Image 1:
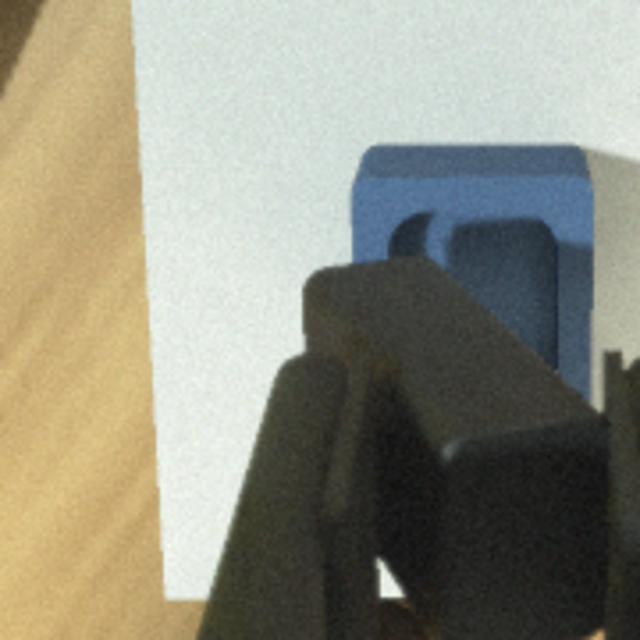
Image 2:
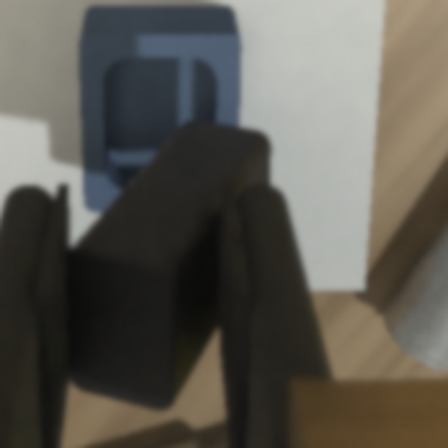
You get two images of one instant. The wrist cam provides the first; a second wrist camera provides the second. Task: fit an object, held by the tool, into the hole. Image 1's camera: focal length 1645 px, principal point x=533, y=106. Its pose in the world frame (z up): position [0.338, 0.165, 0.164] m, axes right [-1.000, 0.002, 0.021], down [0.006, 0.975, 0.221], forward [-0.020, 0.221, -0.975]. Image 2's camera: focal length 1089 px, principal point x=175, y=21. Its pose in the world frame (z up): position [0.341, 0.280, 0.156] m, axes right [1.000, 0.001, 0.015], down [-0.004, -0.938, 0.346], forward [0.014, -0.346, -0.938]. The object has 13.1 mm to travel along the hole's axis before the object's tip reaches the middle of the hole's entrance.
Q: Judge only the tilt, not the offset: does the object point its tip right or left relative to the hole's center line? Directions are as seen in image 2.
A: Right
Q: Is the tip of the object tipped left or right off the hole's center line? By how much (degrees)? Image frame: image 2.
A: 21° right
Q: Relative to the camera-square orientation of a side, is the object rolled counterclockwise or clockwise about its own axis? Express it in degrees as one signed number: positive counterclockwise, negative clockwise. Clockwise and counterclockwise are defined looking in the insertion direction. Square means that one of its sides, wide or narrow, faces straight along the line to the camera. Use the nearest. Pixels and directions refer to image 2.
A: 30
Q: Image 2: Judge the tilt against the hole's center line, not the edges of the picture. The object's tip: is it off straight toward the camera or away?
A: Away, by 3°.
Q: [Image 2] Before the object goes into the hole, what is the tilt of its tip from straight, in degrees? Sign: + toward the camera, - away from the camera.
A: -3°
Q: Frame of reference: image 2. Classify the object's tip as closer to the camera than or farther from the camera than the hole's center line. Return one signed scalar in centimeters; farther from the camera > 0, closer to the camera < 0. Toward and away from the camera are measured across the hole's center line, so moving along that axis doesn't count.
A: 0.2
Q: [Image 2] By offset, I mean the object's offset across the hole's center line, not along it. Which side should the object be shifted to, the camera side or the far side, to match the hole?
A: The camera side, 2 mm.
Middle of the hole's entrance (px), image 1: x=473, y=318
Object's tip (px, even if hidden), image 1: x=373, y=355
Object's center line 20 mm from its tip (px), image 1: x=458, y=457
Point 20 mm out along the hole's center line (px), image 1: x=469, y=407
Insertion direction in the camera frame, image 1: [-0.02, -0.22, 0.98]
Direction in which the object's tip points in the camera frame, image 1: [-0.39, -0.23, 0.89]
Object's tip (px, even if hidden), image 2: x=225, y=184
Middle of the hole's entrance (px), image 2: x=160, y=126
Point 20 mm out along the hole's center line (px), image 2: x=160, y=200
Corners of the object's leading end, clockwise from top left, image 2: x=184, y=119, x=270, y=132, x=265, y=248, x=183, y=232
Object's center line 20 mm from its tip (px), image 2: x=166, y=265
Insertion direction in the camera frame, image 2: [-0.01, -0.35, 0.94]
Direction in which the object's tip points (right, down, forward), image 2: [0.35, -0.30, 0.89]
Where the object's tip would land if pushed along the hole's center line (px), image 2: x=219, y=136
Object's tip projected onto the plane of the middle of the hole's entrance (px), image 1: x=384, y=301
